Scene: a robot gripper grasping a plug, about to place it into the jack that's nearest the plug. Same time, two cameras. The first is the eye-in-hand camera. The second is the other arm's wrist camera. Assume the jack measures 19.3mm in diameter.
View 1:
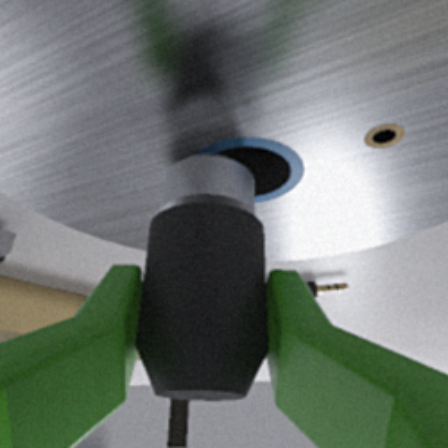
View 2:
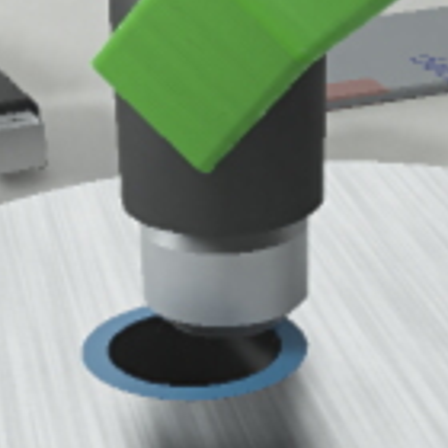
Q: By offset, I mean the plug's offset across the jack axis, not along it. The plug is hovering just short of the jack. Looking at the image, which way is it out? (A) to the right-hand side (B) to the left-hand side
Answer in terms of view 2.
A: A
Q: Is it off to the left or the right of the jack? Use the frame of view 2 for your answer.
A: right
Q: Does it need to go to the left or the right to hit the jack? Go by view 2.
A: left
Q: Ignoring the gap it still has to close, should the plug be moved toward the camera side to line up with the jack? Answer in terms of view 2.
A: Yes
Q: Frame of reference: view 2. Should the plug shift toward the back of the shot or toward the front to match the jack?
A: Toward the front
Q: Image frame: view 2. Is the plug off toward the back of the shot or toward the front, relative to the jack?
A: Toward the back
